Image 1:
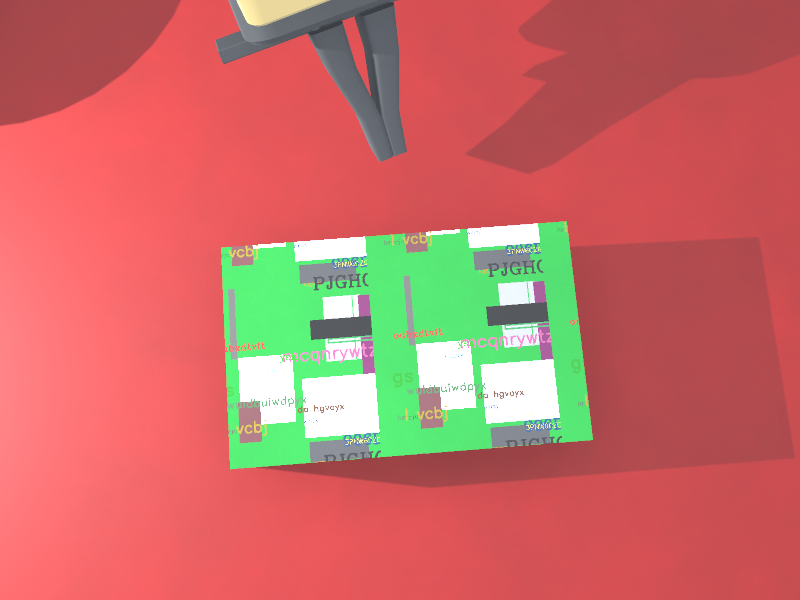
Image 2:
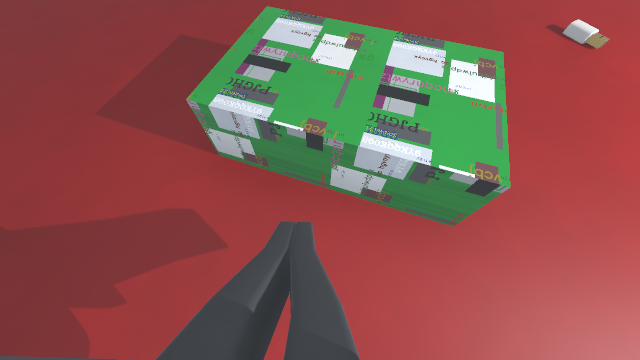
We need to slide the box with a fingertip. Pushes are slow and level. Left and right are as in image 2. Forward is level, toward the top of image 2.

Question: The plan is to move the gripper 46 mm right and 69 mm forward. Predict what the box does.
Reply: It slides, and turns counterclockwise by about 20° (seen from above).

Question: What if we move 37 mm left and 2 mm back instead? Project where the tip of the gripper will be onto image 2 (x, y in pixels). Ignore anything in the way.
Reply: (207, 246)

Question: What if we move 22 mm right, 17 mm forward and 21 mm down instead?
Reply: (341, 221)
